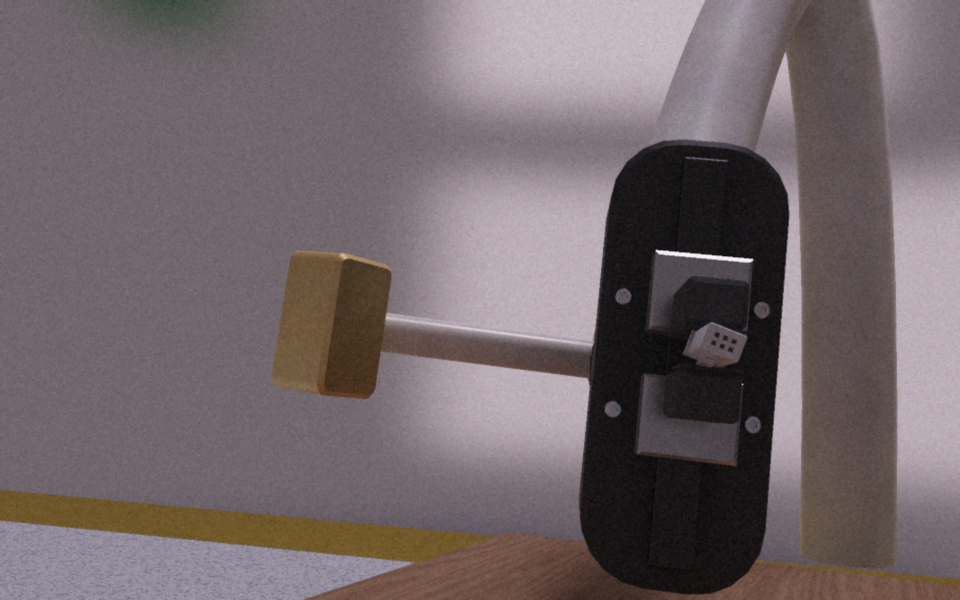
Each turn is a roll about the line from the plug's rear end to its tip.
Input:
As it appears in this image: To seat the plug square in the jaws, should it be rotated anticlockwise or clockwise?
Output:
Anticlockwise

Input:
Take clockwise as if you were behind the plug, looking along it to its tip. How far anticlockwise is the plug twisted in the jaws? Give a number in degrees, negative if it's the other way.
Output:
16.6
